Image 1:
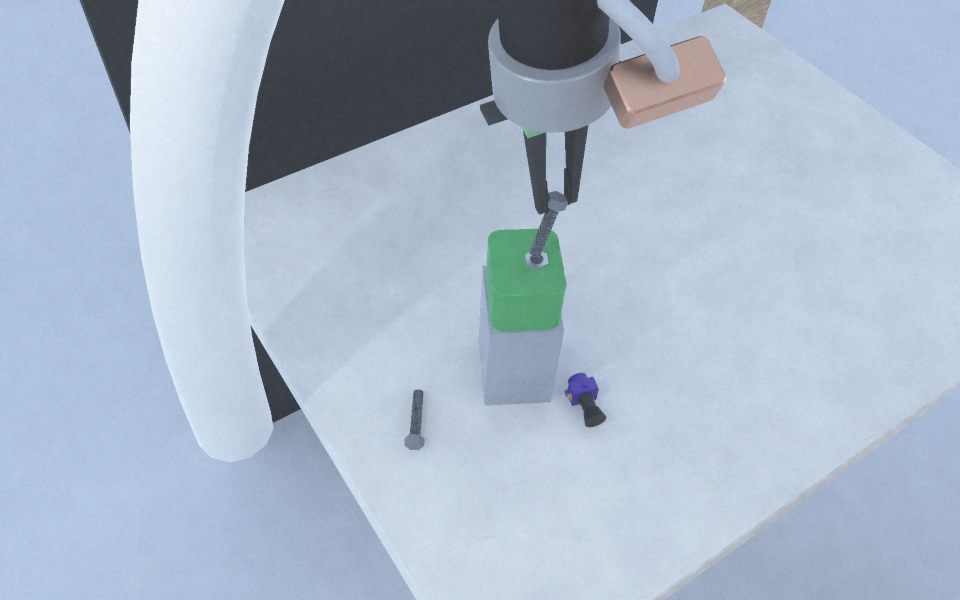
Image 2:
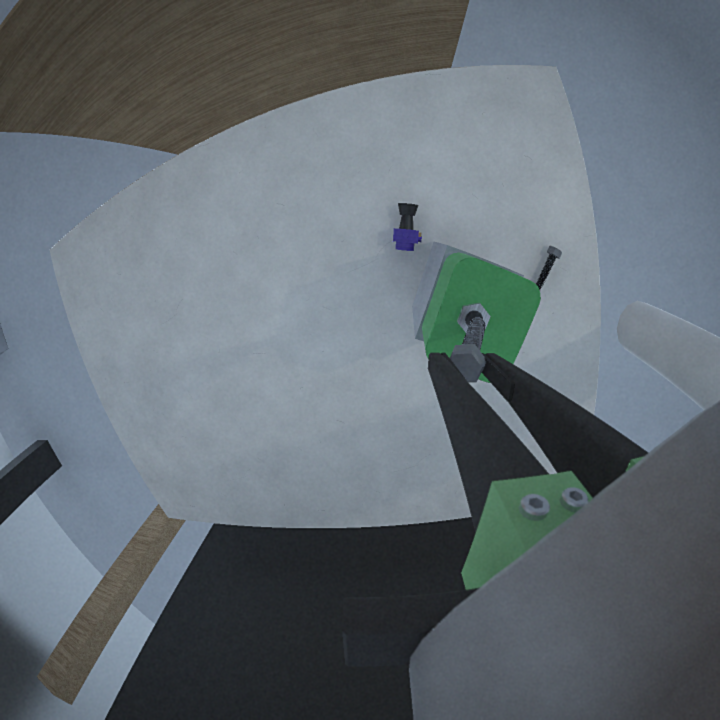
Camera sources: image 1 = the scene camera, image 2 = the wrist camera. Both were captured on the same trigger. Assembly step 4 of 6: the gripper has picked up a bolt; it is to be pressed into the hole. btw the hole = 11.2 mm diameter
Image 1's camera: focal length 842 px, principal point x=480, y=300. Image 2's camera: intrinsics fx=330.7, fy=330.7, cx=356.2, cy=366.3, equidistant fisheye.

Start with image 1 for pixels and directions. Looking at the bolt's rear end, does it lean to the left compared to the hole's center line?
No
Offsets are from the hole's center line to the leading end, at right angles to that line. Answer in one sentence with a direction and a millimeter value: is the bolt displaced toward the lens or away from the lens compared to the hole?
It is displaced 1 mm away from the lens.
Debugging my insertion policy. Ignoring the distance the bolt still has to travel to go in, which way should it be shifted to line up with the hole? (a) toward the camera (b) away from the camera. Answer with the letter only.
a
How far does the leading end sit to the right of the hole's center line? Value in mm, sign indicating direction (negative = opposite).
-2
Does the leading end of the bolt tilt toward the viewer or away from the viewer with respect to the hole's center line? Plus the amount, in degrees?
13 degrees toward
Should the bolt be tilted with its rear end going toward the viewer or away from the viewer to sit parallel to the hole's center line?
Toward
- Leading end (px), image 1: x=534, y=253
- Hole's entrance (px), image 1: x=536, y=258
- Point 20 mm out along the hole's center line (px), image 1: x=538, y=242
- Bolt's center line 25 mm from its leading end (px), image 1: x=544, y=229
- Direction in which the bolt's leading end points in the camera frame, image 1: [-0.27, 0.73, 0.63]
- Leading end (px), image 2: x=477, y=324
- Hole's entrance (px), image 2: x=474, y=319
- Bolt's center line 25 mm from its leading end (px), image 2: x=473, y=340
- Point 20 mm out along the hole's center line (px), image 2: x=481, y=328
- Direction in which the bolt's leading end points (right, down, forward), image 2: [0.42, -0.44, 0.80]
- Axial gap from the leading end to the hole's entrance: 5 mm
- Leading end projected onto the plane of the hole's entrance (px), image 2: x=476, y=322
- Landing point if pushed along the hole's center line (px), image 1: x=534, y=257
